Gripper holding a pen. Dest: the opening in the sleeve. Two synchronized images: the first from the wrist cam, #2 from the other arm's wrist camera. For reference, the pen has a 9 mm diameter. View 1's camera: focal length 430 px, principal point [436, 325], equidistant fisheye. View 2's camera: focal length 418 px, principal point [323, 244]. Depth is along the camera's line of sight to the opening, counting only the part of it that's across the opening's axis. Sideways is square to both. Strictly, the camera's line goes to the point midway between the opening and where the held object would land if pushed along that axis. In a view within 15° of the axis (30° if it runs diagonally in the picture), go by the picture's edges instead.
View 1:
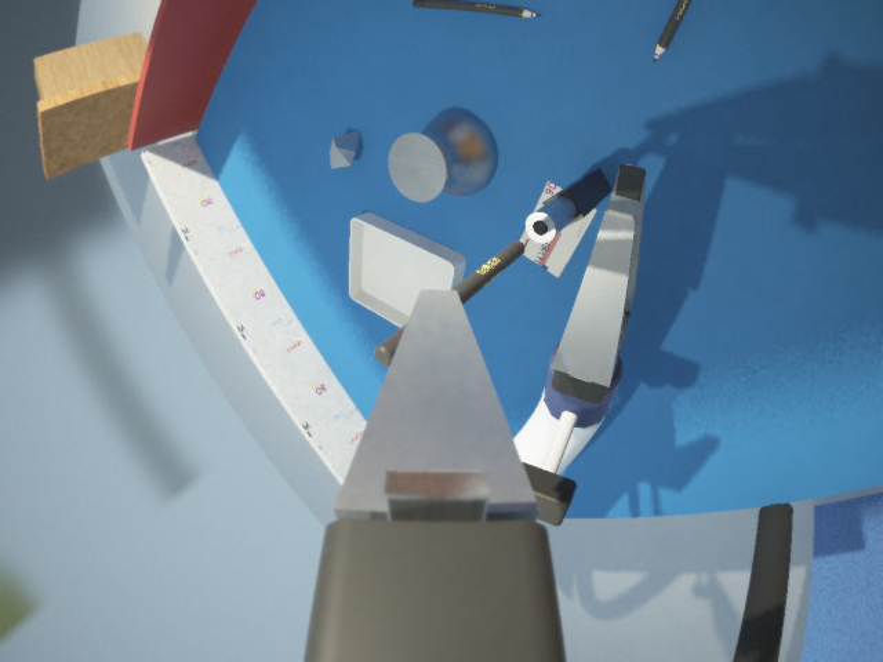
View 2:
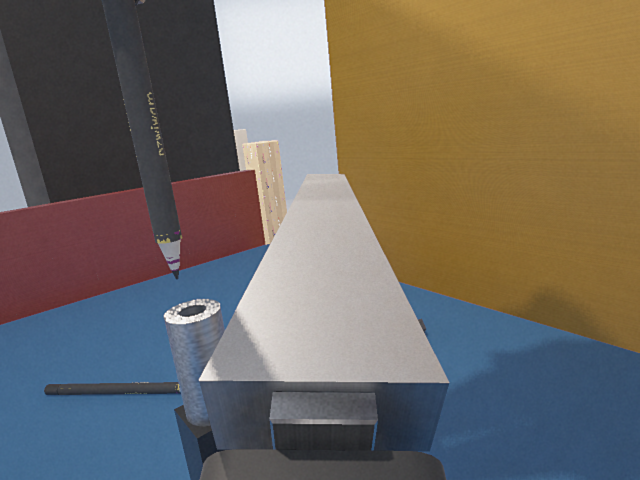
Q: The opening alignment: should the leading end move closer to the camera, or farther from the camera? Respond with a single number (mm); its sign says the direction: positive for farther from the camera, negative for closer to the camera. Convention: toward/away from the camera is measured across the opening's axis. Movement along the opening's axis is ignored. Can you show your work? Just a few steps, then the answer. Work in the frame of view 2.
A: View 2: leading end at [177, 279], opening at [192, 310]
View 1: leading end at [528, 239], opening at [540, 227]
Let g be the gap along the axis, d the offset away from view 2's camera, and s the offset to the right in view 2
s ≈ -3.0 mm
In view 2 it looks 12.3 mm out along the axis: 0.92 g + 0.39 d = 12.3
In view 1 it looks 1.2 mm across the axis (down is positive): -0.88 d + 0.47 s = 1.2
Solving: g = 14.6 mm, d = -3.0 mm
So: 3.0
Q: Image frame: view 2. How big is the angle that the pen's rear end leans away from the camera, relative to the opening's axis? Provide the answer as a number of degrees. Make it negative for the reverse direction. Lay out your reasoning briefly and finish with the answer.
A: If it were straight, the pen would be seen about 72° from end-on
It's seen about 72° from end-on
Its rear end leans 72 - 72 = 0°
So: 0
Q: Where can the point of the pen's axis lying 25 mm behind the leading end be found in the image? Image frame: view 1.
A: [510, 253]
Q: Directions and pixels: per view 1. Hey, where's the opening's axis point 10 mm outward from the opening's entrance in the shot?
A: [534, 232]
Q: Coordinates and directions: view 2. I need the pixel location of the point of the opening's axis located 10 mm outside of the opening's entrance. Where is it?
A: [187, 286]
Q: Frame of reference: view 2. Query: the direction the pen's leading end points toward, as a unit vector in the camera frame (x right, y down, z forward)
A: [0.10, 0.95, 0.29]
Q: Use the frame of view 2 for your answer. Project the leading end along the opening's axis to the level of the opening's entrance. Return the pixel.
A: [184, 315]
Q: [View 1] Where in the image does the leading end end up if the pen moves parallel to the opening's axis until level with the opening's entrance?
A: [537, 232]
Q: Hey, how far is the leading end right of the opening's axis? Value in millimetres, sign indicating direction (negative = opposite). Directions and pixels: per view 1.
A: -1.7
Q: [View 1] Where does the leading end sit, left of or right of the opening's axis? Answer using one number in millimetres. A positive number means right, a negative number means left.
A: -1.7
